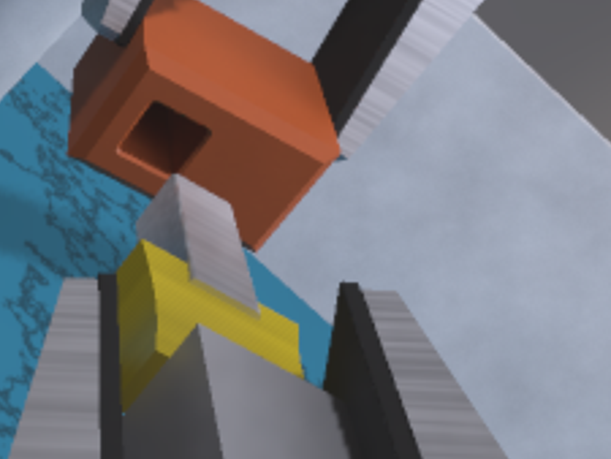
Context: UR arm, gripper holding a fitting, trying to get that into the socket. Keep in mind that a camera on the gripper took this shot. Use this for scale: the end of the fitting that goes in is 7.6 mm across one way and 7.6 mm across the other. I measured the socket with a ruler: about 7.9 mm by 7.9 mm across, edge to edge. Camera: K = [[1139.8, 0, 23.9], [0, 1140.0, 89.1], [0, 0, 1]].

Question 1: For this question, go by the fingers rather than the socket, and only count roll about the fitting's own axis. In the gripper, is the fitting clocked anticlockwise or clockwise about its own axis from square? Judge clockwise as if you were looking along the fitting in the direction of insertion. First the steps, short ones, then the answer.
Across its tip, its midline runs from (153, 196) to (211, 229)
Square in the fingers, that would run from (147, 212) to (217, 214)
So it's rolled about 30° clockwise
=> clockwise

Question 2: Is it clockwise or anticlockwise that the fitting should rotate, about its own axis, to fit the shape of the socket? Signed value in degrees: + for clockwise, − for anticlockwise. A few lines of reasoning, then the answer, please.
Across its tip, its midline runs from (153, 196) to (211, 229)
Matched to the socket, that would run from (152, 197) to (212, 228)
So it's rolled about 2° clockwise
=> -2

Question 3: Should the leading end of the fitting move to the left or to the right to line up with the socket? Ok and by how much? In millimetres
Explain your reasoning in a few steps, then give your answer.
Tip at (182, 213), socket at (163, 141)
Gap along the axis ≈ 14.7 mm
Pushed straight in, it lands at (176, 142)
Its miss has a component of 13.0 px to the right
Scale that way ≈ 8.47 px/mm
Offset = 13.0 / 8.47 = 1.5 mm
=> 1.5 mm left

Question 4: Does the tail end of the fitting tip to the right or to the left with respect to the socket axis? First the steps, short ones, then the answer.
Tip at (182, 213)
30 mm back along its center line: (217, 392)
If it were straight, that would be at (199, 417)
The difference has a component of 19.7 px to the right
At about 12.02 px/mm, that's 19.7 / 12.02 = 1.6 mm
Its tail end leans asin(1.6 / 30) = 3° that way, so its tip points to the left
=> right

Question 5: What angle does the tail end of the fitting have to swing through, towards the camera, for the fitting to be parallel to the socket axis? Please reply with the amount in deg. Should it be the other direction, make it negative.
-5

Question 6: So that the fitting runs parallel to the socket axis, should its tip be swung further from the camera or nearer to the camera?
nearer

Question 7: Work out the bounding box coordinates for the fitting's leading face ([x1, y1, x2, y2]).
[133, 170, 231, 254]

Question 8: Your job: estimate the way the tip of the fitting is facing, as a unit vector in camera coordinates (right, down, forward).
[0.03, -0.40, 0.92]

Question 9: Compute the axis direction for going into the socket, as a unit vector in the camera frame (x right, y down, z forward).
[0.07, -0.48, 0.87]

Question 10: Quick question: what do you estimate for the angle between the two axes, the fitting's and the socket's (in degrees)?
6
